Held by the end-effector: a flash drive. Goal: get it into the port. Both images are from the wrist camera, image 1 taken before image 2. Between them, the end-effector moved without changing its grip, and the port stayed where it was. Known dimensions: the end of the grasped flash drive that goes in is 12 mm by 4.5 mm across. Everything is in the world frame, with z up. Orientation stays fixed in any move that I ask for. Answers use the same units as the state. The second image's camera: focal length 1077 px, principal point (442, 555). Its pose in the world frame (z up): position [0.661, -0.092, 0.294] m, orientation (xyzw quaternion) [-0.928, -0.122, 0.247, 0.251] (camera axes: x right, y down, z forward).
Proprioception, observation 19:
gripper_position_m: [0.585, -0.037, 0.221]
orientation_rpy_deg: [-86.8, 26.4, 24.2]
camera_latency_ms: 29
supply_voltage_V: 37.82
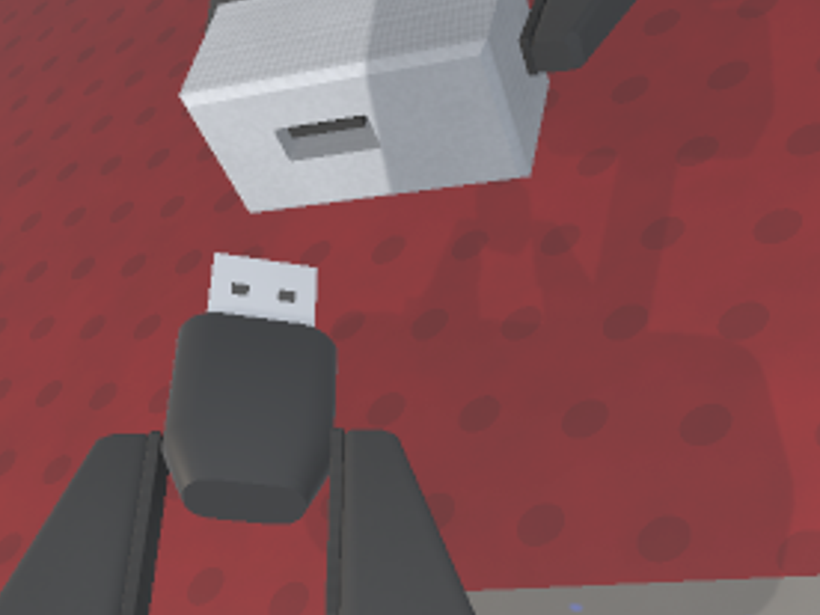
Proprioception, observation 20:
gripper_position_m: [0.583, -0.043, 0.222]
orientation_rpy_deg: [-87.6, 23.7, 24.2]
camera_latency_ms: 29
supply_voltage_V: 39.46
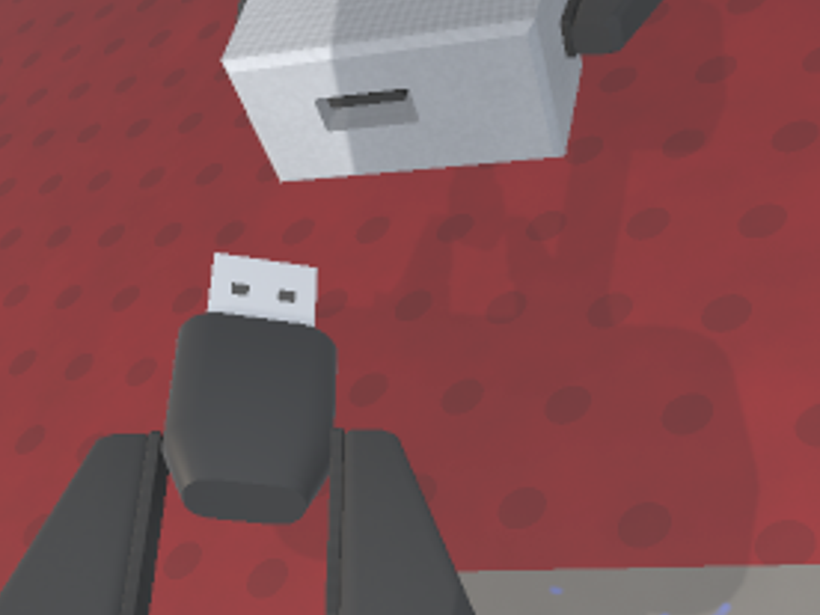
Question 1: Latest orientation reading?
[-87.6, 23.7, 24.2]
